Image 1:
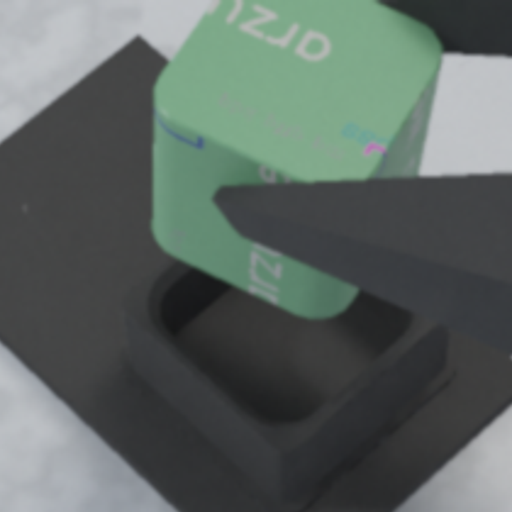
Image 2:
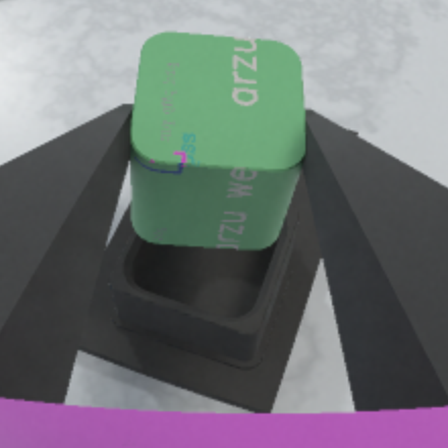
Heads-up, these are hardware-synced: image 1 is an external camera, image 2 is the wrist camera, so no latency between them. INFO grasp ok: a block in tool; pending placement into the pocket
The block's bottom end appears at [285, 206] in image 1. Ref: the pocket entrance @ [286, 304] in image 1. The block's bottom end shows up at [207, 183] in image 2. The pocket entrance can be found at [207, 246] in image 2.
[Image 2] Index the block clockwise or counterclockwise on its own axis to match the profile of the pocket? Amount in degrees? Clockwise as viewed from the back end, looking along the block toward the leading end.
clockwise, 18.5 deg
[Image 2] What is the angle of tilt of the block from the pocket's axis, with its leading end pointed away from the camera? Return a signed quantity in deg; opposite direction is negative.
2.8
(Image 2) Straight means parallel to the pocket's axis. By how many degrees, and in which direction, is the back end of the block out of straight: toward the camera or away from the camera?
2.8°, toward the camera
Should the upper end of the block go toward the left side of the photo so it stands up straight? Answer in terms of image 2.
Yes
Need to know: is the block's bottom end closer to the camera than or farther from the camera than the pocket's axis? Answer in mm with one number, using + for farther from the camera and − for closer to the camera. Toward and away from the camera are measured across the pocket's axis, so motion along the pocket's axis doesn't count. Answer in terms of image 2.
-0.1
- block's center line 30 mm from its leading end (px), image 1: [298, 90]
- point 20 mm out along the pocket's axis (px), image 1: [285, 243]
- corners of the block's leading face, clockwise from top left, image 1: [240, 87], [429, 174], [332, 333], [137, 240]
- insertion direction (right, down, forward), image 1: [0.02, 0.38, 0.92]
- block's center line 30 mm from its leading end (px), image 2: [218, 109]
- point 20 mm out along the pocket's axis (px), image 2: [207, 208]
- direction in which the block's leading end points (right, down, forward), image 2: [-0.12, 0.65, 0.75]
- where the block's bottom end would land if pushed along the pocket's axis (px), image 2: [206, 246]
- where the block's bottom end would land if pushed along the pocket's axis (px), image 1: [287, 304]
